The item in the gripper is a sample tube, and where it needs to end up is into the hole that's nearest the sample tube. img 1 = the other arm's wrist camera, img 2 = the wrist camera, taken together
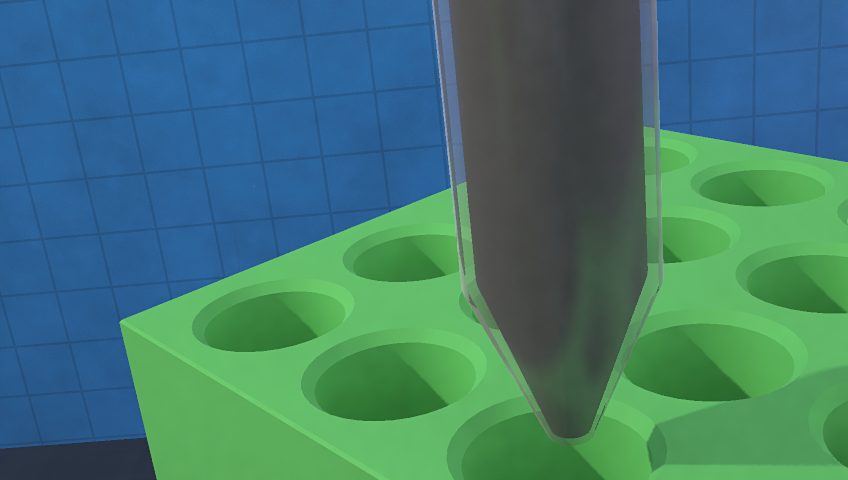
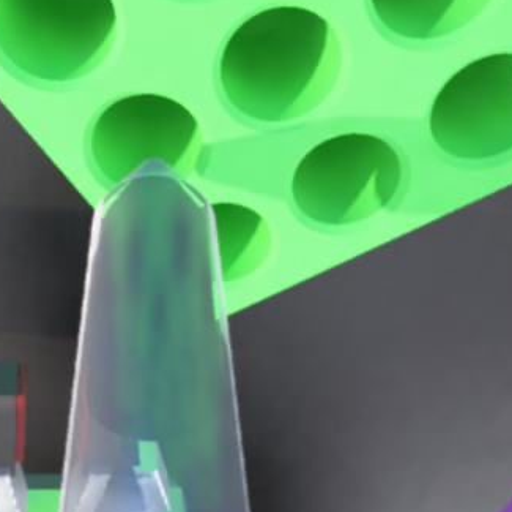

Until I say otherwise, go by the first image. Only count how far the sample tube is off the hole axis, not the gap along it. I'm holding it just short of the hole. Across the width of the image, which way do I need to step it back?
To the left.
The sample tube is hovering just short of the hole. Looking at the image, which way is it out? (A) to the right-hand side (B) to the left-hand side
A
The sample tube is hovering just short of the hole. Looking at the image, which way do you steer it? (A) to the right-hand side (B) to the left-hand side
B
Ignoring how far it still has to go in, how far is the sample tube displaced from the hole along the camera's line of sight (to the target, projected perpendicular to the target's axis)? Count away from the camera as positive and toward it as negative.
-2.6 mm
